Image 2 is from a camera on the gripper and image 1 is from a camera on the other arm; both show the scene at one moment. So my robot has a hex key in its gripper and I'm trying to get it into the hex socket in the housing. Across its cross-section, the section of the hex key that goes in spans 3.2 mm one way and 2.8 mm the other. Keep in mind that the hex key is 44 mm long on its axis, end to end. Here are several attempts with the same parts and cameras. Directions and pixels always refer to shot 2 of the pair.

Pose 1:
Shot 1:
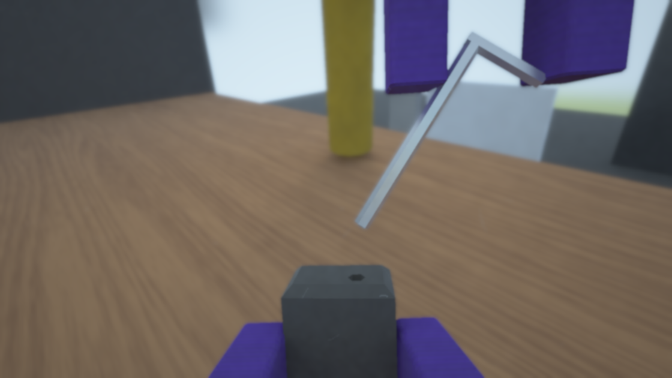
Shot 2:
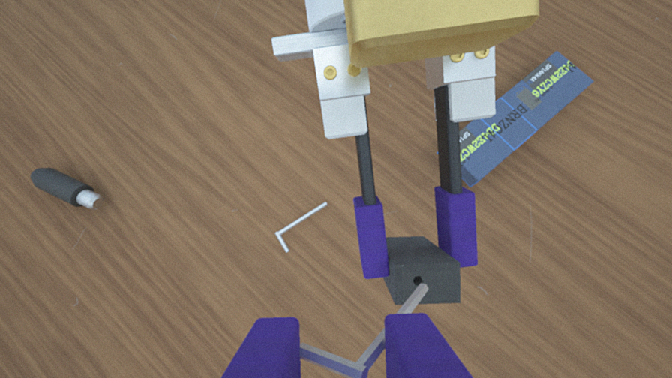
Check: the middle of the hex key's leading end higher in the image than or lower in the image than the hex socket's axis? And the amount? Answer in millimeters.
2.1 mm higher
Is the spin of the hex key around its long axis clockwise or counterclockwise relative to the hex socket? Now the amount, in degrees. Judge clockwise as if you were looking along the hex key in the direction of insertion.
0°
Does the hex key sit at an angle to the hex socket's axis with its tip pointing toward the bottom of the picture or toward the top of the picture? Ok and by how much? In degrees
6° up
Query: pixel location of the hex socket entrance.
(418, 280)

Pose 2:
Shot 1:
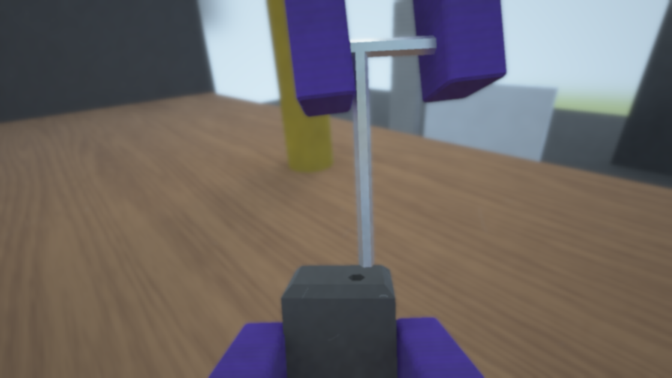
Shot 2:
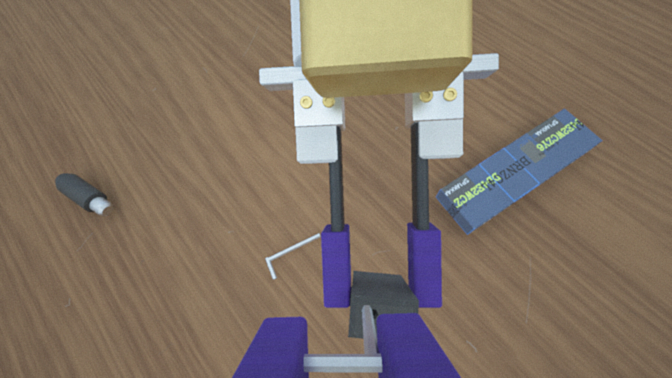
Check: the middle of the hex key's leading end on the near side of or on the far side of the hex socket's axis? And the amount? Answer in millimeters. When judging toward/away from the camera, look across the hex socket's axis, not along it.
2.8 mm to the near side
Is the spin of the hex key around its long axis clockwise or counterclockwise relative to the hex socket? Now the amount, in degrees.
6° counterclockwise
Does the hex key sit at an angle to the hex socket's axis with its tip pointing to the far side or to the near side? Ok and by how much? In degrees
3° to the far side
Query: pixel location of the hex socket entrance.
(372, 314)

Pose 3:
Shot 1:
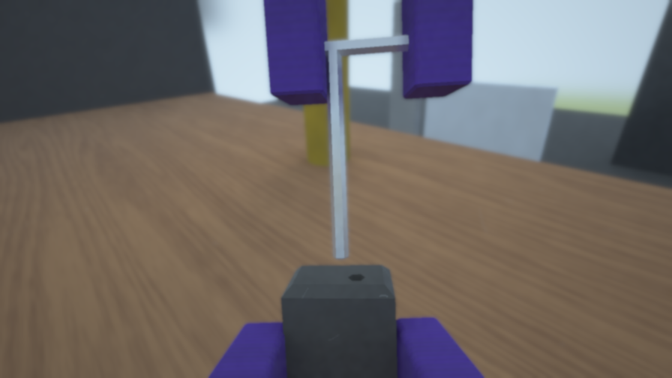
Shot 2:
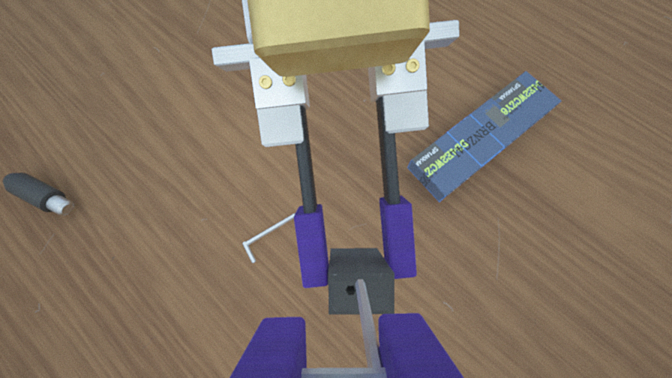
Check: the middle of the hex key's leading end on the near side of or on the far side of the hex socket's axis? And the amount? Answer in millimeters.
3.7 mm to the near side
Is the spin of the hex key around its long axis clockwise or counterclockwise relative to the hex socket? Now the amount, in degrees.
0°
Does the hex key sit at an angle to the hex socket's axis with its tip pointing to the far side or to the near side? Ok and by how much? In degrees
8° to the near side
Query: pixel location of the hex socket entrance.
(350, 290)
